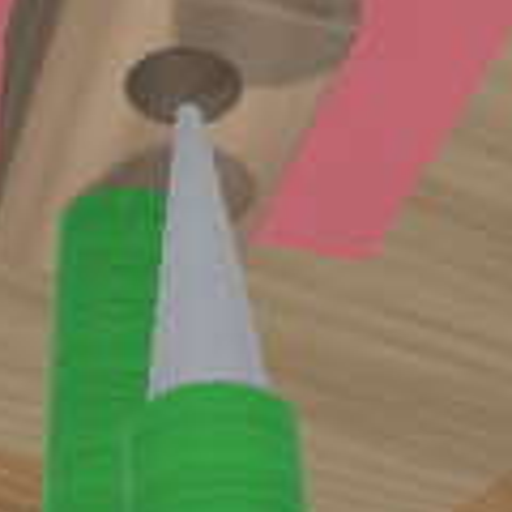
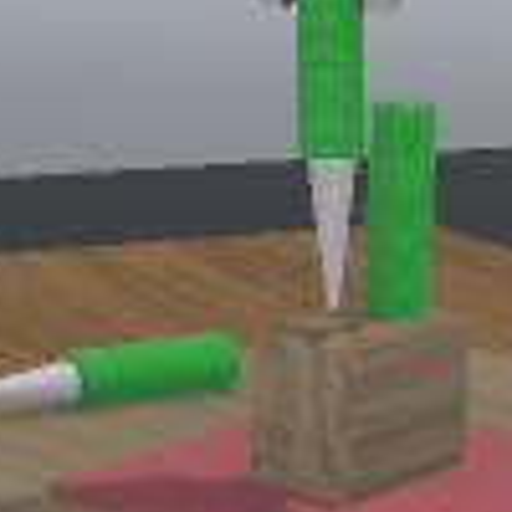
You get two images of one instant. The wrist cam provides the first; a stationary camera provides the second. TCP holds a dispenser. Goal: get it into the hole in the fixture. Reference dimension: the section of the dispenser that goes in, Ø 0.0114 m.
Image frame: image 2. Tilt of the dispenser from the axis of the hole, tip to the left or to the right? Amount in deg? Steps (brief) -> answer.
Tip at [333, 308]
50 mm back along its center line: [330, 91]
If it were straight, that would be at [342, 92]
The difference has a component of 11.1 px to the left
At about 4.41 px/mm, that's 11.1 / 4.41 = 2.5 mm
Its tail end leans asin(2.5 / 50) = 3° that way, so its tip points to the right
Answer: right, 3°

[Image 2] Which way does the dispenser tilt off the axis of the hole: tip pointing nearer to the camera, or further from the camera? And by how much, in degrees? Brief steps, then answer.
If it were straight, the dispenser would be seen about 78° from end-on
It's seen about 80° from end-on
Its tail end leans 80 - 78 = 2° further from the camera, so its tip points nearer to the camera
Answer: nearer, 2°

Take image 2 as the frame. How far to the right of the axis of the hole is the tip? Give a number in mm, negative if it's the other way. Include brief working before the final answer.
Tip at [333, 308], hole at [338, 329]
Gap along the axis ≈ 5.6 mm
Pushed straight in, it lands at [332, 331]
Its miss has a component of 5.9 px to the left
Scale that way ≈ 4.32 px/mm
Offset = 5.9 / 4.32 = 1.4 mm
Answer: -1.4

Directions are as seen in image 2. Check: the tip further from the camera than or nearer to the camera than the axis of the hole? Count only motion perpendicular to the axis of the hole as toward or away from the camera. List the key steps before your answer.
Image 2: tip at [333, 308], hole at [338, 329]
Image 1: tip at [188, 111], hole at [183, 87]
Let g be the gap along the axis, d the offset away from image 2's camera, and s the offset to the right in image 2
s ≈ -1.4 mm
In image 2 it looks 4.9 mm out along the axis: 0.98 g + 0.22 d = 4.9
In image 1 it looks 2.4 mm out along the axis: 0.74 g + 0.64 d + 0.22 s = 2.4
Solving: g = 5.5 mm, d = -2.1 mm
Answer: nearer
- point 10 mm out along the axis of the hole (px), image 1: [182, 162]
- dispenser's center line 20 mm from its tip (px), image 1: [200, 276]
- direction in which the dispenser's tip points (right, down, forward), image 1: [-0.06, -0.87, 0.48]
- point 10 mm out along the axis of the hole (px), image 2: [340, 287]
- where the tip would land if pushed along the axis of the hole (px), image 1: [189, 70]
